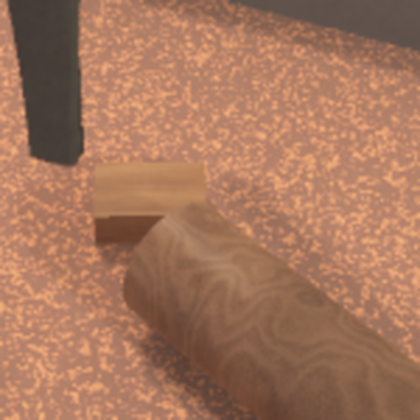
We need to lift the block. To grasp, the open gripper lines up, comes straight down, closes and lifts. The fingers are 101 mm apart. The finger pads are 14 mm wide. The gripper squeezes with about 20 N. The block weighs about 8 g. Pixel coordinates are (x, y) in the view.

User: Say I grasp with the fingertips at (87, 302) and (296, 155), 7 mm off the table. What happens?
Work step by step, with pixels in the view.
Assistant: Way in: clear.
The fingers overlap it by 6 mm from their tips.
They meet a corner or a slope.
That's too steep for friction to hold.
Answer: It slips out as the fingers close.
